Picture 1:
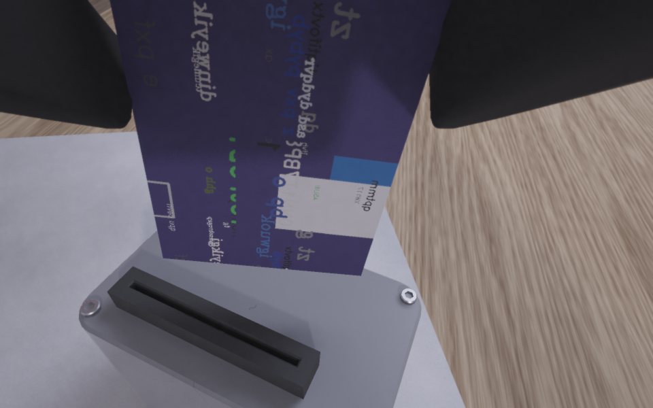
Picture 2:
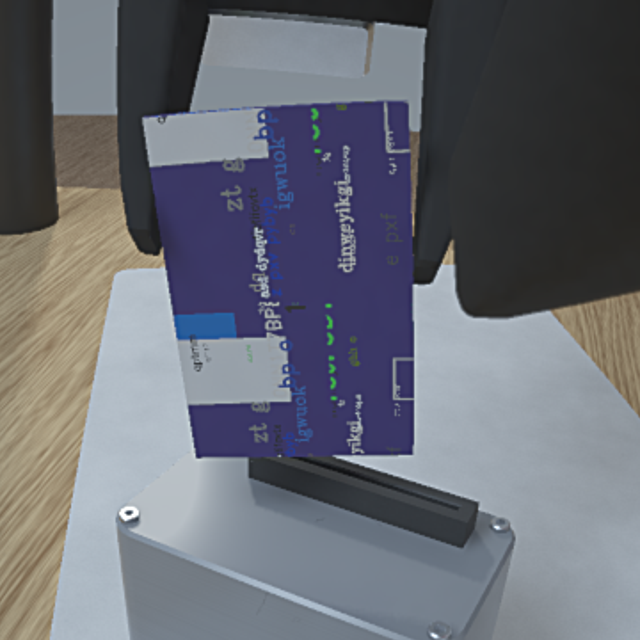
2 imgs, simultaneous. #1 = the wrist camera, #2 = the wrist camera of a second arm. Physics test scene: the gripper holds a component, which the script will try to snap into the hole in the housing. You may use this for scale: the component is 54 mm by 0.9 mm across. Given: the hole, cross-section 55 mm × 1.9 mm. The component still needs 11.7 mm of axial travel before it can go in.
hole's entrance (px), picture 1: (209, 320)
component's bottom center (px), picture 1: (265, 266)
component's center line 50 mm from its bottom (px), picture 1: (275, 102)
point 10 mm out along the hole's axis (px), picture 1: (203, 301)
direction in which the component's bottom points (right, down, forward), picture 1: [-0.16, 0.74, 0.66]
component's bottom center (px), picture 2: (303, 456)
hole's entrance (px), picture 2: (360, 476)
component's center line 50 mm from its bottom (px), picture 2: (288, 267)
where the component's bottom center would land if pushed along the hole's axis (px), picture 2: (302, 495)
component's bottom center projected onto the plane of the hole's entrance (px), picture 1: (267, 290)
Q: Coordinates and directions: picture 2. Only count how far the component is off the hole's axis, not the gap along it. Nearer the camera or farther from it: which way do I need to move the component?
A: Farther from it.
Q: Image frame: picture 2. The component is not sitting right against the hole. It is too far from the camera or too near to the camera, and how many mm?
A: Too near to the camera, by 10 mm.
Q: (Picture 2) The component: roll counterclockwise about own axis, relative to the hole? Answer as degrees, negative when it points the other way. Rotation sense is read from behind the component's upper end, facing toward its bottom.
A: 24
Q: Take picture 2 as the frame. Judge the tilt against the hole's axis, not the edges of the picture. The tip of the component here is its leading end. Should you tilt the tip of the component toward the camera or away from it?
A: toward
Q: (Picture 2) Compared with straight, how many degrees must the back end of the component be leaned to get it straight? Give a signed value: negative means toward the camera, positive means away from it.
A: +3°
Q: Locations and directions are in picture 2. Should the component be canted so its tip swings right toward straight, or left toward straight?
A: Left
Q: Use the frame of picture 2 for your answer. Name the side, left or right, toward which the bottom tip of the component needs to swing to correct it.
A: left
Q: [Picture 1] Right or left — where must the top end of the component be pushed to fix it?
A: It must be pushed to the left.
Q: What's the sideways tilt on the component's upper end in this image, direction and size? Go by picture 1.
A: Right, 6°
